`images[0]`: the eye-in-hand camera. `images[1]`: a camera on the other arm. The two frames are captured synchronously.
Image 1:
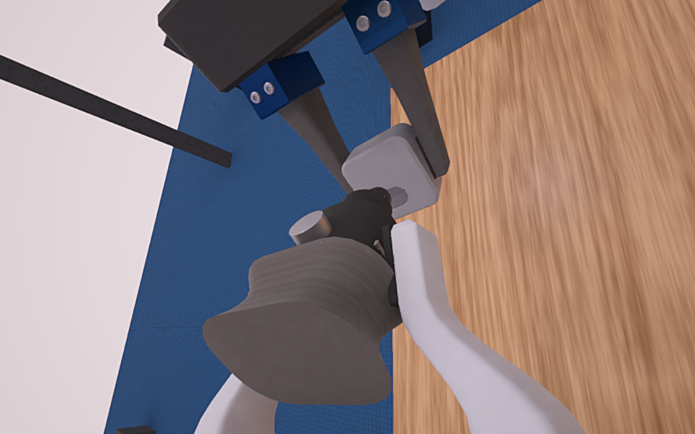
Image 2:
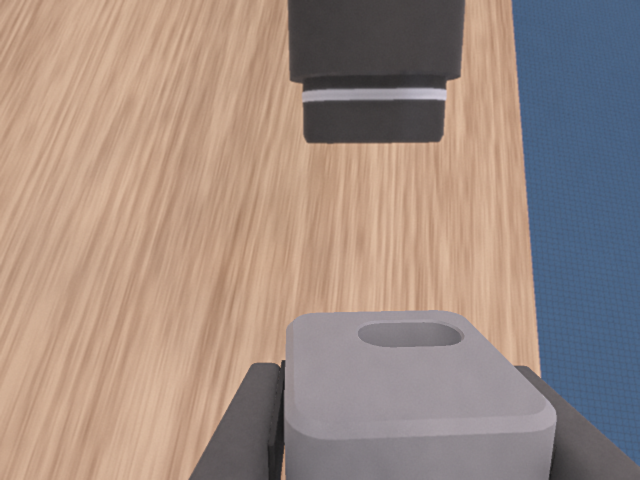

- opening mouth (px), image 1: (389, 200)
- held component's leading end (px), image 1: (370, 200)
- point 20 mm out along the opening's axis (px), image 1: (379, 226)
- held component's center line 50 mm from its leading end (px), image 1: (314, 311)
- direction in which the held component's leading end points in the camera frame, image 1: [0.31, -0.54, 0.78]
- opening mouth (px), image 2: (409, 332)
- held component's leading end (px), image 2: (372, 142)
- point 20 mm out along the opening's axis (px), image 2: (415, 212)
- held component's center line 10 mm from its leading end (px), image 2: (374, 47)
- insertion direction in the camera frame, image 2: [0.00, 0.98, 0.22]
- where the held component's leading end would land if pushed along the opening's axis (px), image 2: (365, 387)
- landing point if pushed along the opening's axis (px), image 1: (389, 160)
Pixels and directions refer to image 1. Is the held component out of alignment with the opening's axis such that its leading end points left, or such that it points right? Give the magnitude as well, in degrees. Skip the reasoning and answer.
right, 1°
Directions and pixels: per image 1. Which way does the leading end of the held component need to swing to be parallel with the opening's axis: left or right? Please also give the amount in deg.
left, 1°
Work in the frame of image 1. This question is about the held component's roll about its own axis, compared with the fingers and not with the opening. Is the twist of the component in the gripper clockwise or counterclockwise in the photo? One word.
clockwise
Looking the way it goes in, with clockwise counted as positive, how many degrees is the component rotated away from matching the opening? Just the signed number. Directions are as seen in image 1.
+5
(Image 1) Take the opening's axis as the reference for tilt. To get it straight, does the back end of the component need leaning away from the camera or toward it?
Away from the camera
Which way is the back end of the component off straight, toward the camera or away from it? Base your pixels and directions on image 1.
Toward the camera, by 2°.
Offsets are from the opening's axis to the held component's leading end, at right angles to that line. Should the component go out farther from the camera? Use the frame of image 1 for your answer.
Yes
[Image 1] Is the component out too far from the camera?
No
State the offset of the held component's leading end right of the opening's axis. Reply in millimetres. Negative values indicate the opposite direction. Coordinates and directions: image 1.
-6.8
